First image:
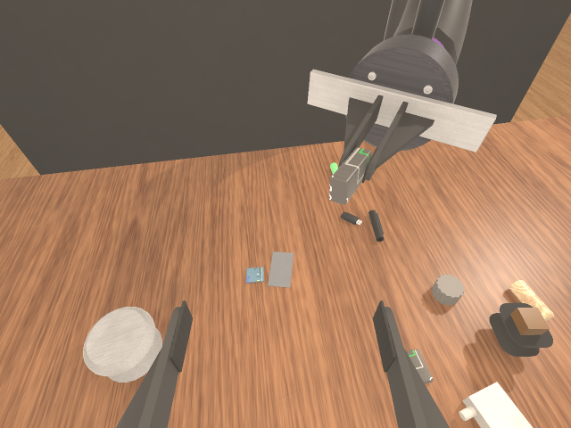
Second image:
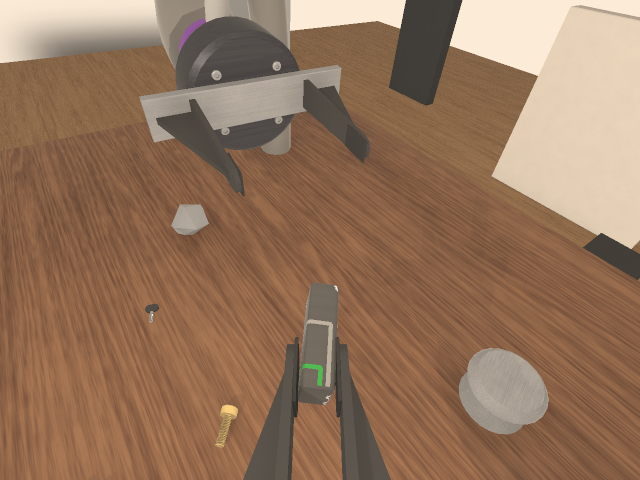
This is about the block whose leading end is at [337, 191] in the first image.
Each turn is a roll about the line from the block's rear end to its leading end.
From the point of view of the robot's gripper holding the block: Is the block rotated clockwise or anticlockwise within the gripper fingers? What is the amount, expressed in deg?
clockwise, 8°
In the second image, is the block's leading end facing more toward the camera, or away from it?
away
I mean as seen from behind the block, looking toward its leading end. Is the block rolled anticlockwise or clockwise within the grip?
clockwise
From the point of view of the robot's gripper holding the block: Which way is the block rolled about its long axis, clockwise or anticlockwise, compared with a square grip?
clockwise
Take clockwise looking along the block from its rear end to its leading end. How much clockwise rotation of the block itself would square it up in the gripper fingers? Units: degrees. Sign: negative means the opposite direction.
-8
